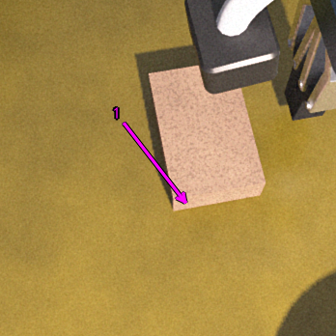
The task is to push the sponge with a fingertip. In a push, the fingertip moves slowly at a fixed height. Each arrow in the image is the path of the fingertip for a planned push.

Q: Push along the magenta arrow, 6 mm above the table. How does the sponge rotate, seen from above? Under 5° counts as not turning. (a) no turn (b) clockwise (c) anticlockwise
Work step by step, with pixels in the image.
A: The push goes from (124, 123) to (185, 201).
In the image, it goes mostly down.
The center of mass is at (204, 134). Projected to the push's height, it's at (203, 138).
The push's line passes left of the center of mass.
Pushing down, left of the center of mass, turns it counterclockwise.
Answer: c
